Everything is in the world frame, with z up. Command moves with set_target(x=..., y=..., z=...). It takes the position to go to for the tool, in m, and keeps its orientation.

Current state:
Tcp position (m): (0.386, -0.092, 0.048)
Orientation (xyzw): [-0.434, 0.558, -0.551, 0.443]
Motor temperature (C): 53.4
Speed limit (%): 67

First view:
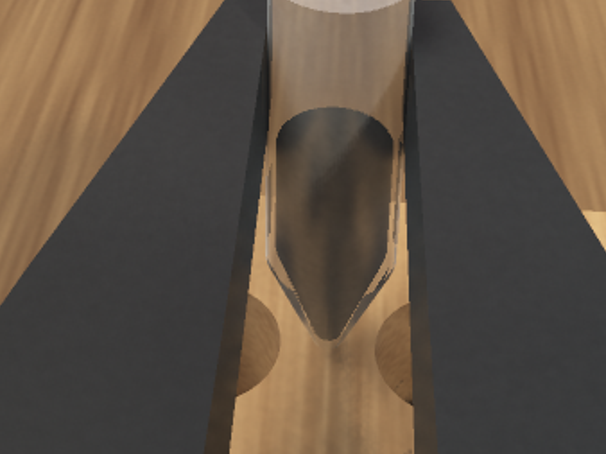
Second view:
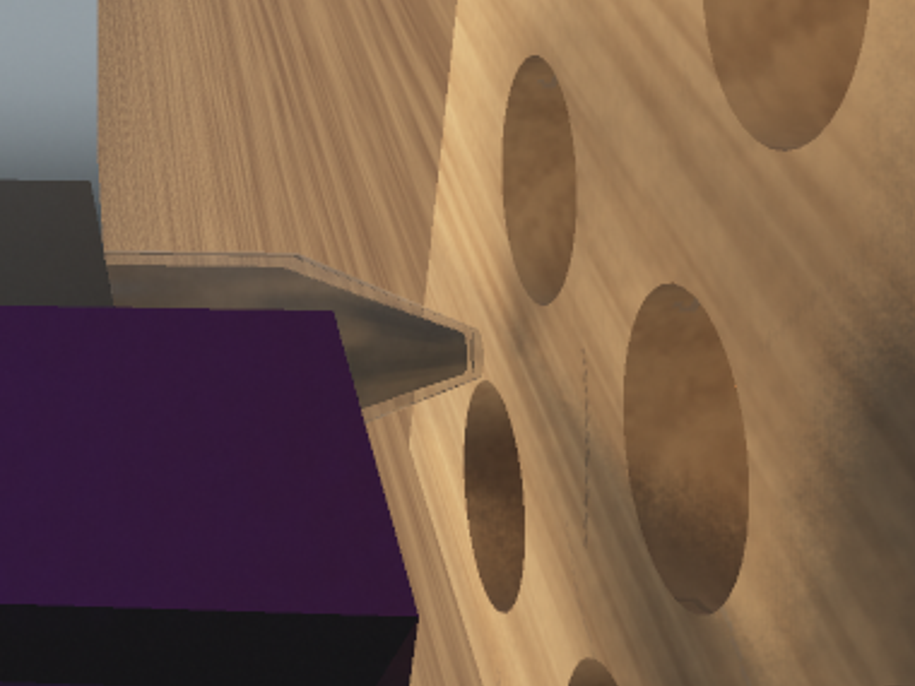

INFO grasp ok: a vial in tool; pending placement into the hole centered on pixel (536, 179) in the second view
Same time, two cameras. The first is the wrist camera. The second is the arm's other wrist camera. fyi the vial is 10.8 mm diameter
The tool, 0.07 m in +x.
set_target(x=0.456, y=-0.092, z=0.048)
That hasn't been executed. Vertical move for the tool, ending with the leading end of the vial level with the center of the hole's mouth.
set_target(x=0.386, y=-0.092, z=0.046)
